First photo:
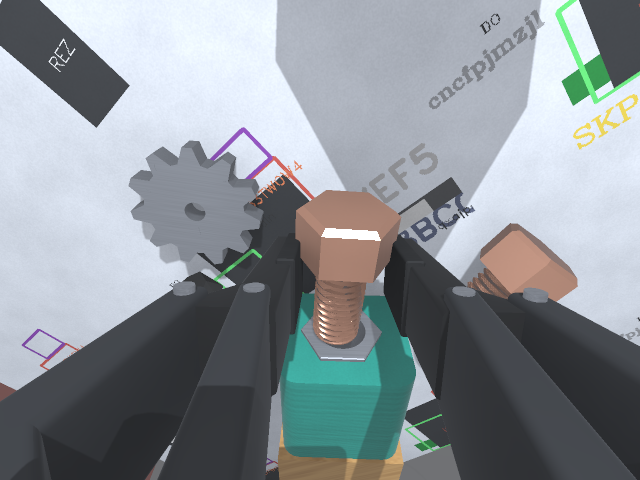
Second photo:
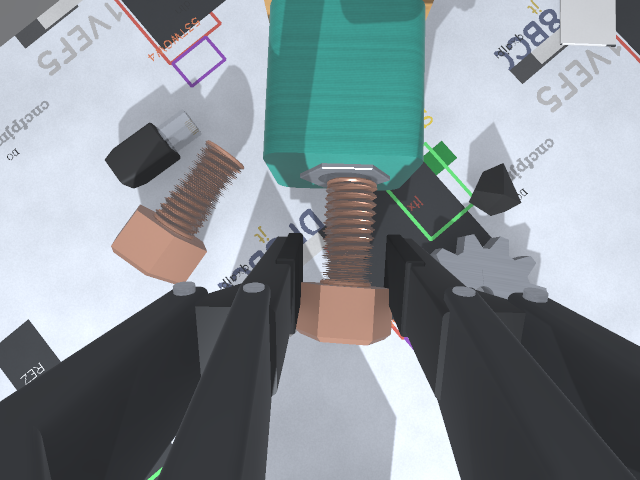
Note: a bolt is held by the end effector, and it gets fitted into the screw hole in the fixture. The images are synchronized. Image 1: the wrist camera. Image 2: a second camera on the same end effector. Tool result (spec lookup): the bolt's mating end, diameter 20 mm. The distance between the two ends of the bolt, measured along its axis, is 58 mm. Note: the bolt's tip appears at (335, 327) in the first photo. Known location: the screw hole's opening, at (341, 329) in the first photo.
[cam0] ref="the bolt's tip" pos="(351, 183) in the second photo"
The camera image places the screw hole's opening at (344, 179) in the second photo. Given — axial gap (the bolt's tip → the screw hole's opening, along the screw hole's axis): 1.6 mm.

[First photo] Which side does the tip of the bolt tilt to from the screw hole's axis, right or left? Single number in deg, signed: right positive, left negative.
-2
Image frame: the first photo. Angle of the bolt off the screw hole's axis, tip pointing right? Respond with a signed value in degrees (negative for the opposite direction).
-2
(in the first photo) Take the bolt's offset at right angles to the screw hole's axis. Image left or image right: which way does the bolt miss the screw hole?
Image left
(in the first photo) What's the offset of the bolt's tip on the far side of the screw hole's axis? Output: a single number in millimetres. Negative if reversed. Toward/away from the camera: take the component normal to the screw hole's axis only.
-0.7
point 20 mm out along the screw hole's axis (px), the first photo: (344, 294)
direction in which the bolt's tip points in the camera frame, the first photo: [-0.06, 0.83, 0.55]
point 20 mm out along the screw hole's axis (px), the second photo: (343, 230)
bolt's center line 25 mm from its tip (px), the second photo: (347, 247)
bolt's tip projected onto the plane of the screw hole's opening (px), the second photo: (351, 179)
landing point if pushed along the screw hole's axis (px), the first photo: (335, 330)
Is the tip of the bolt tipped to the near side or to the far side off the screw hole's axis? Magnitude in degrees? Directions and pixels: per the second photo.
1° to the far side
